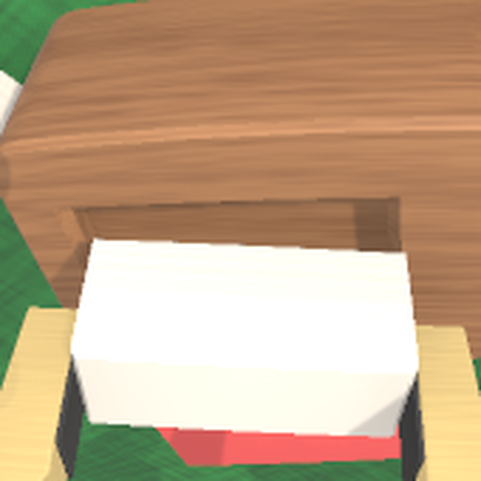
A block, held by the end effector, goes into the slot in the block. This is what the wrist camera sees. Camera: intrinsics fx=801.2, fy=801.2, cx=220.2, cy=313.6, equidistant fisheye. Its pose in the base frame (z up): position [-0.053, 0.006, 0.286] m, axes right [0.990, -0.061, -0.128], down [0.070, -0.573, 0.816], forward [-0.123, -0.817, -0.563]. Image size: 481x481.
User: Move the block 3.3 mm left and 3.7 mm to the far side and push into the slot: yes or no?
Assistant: No. That move goes the wrong way. Swing the block's tail end 4 degrees left and 4 degrees to the far side, pivoting on its leading end. Twist it 11 degrees counterclockwise, as seen from its tail end. Move the block 3.3 mm left and 3.7 mm to the near side. Then slide it straight in.

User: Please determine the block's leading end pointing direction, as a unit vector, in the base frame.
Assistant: [-0.08, -0.06, -1.00]

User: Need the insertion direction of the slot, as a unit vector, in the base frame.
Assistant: [0.00, 0.00, -1.00]

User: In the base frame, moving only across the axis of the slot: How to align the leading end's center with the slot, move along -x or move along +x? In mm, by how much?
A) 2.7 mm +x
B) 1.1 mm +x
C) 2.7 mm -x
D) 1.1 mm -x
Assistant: C

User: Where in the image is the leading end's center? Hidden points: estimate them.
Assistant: (248, 282)

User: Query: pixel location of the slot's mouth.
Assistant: (232, 254)

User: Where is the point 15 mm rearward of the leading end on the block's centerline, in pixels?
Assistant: (244, 356)

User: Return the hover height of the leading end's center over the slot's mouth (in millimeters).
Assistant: 2.4

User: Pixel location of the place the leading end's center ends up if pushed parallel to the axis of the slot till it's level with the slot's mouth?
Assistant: (249, 271)

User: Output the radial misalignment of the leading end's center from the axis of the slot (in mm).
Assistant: 5.0
